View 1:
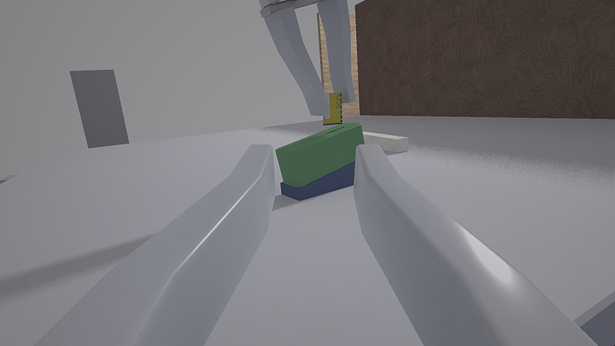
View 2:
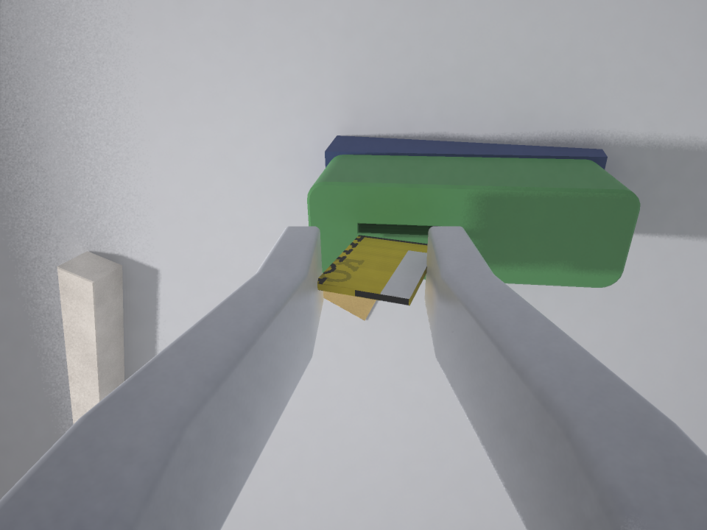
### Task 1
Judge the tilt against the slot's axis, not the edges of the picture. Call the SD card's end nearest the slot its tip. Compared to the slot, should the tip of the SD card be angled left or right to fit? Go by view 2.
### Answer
Left.
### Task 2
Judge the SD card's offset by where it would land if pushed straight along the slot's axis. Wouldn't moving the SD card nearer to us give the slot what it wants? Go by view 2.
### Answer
Yes
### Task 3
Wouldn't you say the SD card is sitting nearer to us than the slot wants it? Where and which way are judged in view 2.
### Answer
No
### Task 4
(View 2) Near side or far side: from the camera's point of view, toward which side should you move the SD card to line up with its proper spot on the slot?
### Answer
Near side
